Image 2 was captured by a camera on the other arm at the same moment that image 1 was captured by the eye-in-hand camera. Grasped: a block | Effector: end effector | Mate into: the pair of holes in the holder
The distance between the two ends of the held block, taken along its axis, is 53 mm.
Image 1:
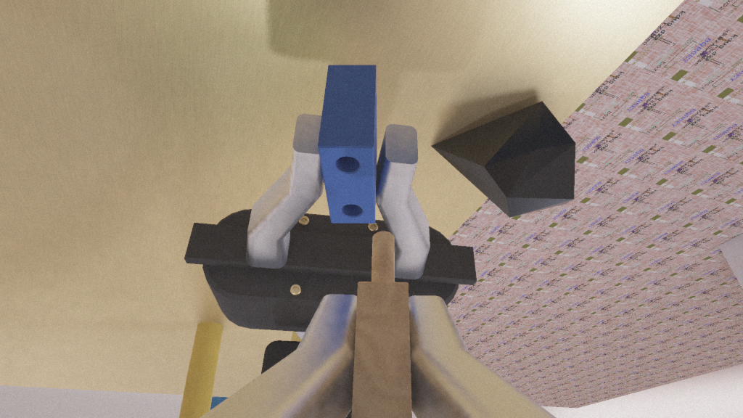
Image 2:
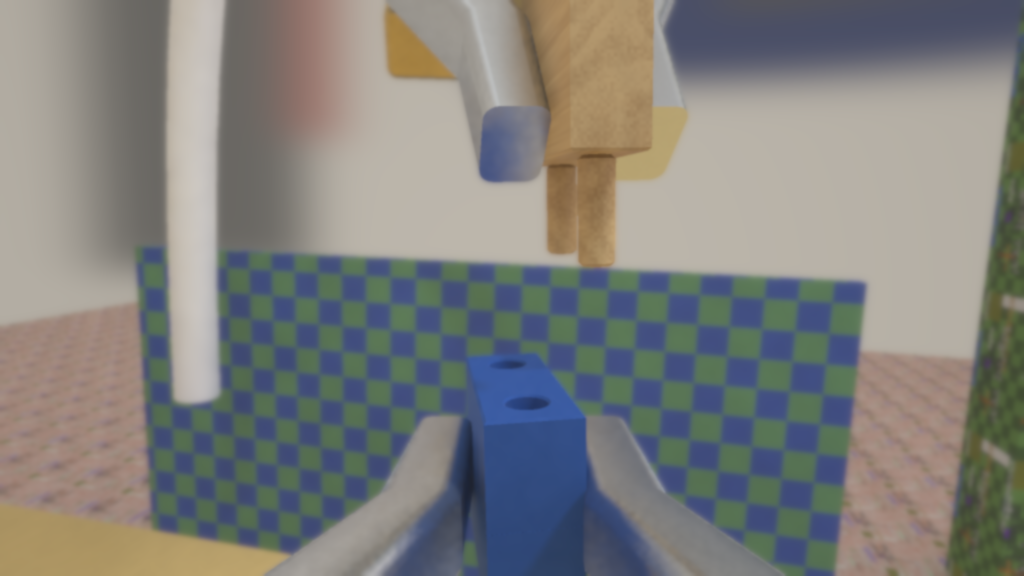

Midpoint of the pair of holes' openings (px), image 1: (349, 189)
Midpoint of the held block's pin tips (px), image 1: (383, 256)
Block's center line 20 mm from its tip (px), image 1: (382, 329)
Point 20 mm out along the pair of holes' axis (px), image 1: (345, 250)
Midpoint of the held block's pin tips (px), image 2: (577, 259)
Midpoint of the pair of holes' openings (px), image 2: (515, 380)
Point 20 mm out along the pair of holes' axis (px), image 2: (513, 261)
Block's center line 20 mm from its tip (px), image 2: (576, 131)
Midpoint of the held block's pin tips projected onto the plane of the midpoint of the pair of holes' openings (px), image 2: (577, 381)
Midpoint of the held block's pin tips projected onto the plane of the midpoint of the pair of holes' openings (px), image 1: (383, 195)

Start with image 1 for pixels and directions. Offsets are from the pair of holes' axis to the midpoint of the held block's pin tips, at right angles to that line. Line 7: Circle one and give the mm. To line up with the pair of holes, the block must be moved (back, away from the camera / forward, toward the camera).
Forward, toward the camera, 2 mm

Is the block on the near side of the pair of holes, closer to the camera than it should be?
No

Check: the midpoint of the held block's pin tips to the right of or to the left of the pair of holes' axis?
Right

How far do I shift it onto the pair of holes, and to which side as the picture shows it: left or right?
10 mm to the left

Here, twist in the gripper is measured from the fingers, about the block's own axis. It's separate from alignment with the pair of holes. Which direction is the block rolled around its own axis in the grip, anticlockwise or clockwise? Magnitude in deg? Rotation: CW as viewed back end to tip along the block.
0.0°

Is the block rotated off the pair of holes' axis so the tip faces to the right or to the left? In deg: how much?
0.0°

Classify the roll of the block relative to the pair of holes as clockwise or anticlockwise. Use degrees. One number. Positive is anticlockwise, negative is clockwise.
0.0

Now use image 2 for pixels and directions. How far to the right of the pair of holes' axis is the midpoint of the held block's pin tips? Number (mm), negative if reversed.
10

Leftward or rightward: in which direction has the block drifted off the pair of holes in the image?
Rightward

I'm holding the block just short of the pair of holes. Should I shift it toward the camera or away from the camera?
I should shift it away from the camera.

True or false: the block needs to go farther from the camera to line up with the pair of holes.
True
